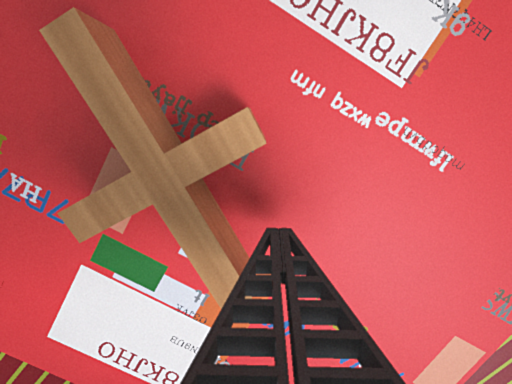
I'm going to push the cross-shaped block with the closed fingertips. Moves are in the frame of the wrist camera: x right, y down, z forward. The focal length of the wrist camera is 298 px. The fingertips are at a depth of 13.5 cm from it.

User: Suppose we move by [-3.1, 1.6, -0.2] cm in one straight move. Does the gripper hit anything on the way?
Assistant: Yes.
